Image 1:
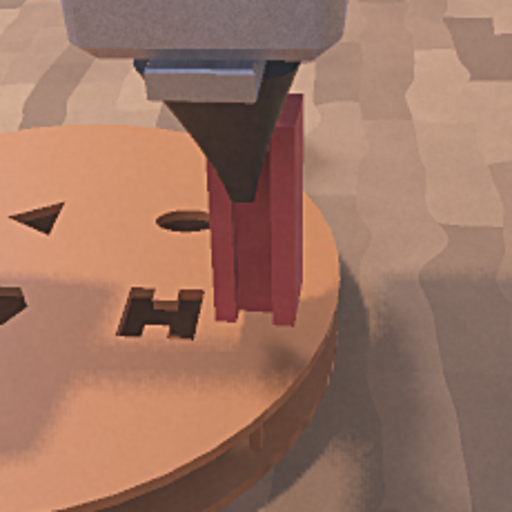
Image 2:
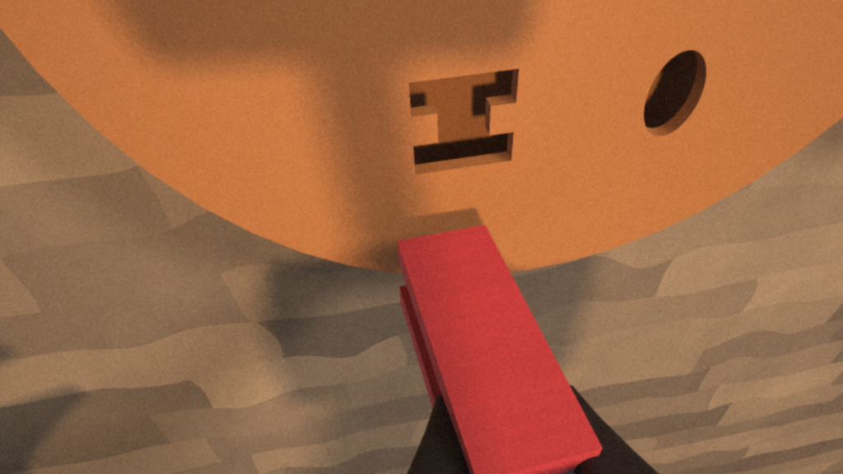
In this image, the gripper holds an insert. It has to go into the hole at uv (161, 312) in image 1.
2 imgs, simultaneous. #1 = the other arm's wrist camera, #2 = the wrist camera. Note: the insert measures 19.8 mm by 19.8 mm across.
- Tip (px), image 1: (259, 301)
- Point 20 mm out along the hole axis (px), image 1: (154, 254)
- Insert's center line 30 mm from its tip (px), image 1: (257, 198)
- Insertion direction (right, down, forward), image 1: [0.10, 0.79, 0.61]
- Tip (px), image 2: (440, 264)
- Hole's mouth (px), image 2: (464, 124)
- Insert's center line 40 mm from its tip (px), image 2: (503, 421)
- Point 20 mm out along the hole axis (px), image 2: (489, 182)
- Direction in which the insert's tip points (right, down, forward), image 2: [-0.25, -0.66, 0.70]
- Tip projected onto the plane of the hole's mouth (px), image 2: (431, 230)
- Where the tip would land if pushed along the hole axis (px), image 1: (260, 336)

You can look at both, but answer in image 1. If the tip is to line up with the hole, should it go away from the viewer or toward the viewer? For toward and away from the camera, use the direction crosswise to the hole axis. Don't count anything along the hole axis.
Away

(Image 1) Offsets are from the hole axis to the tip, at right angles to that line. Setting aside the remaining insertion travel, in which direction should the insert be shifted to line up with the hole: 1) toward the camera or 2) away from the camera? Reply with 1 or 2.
2

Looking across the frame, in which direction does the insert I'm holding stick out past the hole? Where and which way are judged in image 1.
To the right.

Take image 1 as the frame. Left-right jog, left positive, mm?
26.6 mm

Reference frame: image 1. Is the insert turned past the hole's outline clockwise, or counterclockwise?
clockwise

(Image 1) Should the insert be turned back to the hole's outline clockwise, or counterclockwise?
counterclockwise

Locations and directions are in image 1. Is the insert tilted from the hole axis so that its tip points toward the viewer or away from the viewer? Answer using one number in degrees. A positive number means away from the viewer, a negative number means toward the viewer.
-5
